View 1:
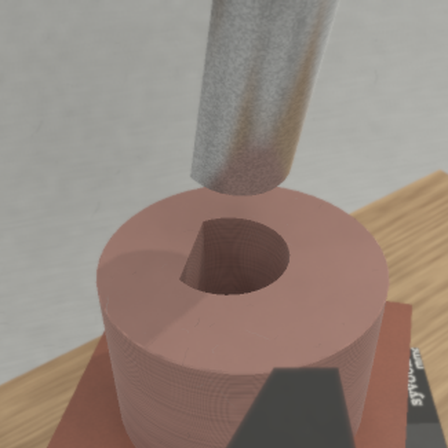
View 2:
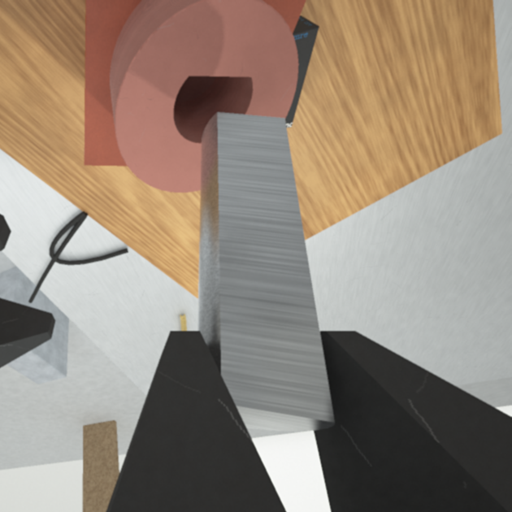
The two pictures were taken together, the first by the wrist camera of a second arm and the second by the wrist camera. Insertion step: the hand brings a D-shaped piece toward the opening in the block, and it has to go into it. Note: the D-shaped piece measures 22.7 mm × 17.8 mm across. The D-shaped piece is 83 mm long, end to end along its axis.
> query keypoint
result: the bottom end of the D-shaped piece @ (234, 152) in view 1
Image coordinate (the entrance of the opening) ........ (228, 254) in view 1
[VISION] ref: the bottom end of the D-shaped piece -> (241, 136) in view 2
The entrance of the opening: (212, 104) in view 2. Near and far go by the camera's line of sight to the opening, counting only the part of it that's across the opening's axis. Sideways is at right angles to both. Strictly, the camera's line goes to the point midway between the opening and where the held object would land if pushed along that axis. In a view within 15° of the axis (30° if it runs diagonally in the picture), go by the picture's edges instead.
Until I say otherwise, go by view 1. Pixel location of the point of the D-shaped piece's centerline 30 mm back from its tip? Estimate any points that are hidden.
(262, 8)
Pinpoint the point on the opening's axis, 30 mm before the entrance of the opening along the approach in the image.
(227, 124)
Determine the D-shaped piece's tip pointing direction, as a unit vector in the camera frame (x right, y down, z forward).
[-0.13, 0.54, 0.83]
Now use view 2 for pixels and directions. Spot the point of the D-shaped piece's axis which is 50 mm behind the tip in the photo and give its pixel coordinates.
(250, 274)
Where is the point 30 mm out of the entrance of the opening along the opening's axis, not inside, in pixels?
(236, 147)
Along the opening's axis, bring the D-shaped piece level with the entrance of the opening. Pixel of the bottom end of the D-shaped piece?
(222, 106)
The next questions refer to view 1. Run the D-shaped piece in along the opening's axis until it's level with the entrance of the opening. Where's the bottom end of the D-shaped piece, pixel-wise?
(234, 243)
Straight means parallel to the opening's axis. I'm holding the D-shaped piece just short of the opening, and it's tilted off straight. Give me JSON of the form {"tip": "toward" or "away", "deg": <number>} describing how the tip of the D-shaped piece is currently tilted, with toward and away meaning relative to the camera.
{"tip": "away", "deg": 12}
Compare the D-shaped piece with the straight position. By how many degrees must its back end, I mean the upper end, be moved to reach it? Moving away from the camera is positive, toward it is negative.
+12°
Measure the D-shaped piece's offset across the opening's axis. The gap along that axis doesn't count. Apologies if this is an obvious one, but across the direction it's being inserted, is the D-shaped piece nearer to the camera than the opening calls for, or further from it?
further
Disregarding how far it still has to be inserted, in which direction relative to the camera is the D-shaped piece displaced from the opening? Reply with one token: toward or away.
away
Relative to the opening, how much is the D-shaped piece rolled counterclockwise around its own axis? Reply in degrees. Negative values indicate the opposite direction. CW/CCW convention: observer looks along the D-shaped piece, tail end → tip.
1
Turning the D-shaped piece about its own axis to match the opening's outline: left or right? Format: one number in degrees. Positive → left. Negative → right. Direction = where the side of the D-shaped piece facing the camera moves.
1
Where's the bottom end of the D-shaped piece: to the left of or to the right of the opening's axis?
right
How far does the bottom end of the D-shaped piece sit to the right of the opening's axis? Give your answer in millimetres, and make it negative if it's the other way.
1.3
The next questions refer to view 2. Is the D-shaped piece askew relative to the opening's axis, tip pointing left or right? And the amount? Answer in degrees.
right, 14°
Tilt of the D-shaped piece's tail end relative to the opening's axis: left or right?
left
